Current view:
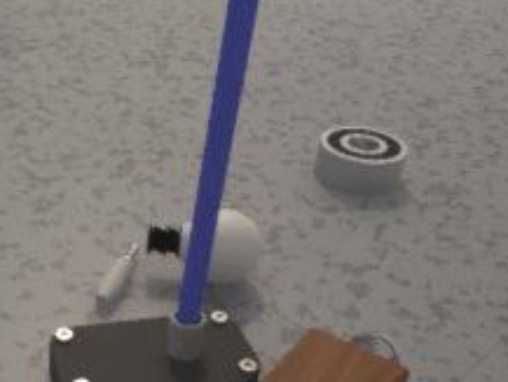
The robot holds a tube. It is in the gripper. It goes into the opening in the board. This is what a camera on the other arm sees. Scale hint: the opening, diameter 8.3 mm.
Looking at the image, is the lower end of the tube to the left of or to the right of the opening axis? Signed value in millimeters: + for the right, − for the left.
0
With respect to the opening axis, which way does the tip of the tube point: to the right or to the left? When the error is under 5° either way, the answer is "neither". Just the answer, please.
neither
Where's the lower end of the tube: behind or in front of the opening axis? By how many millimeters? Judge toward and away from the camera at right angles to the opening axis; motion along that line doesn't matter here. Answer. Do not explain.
0 mm
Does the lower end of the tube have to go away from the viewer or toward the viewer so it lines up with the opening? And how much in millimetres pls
0 mm
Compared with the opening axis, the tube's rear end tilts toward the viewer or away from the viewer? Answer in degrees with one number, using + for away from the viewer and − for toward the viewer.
-2
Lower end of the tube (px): [188, 316]
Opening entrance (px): [188, 316]
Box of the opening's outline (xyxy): [174, 308, 202, 325]
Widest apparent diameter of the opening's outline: 28 px
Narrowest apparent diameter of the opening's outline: 16 px
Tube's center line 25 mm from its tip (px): [200, 247]
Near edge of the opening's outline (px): [187, 324]
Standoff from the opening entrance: 0 mm
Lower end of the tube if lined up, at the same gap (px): [188, 315]
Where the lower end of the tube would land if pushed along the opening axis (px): [187, 317]
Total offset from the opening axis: 0 mm
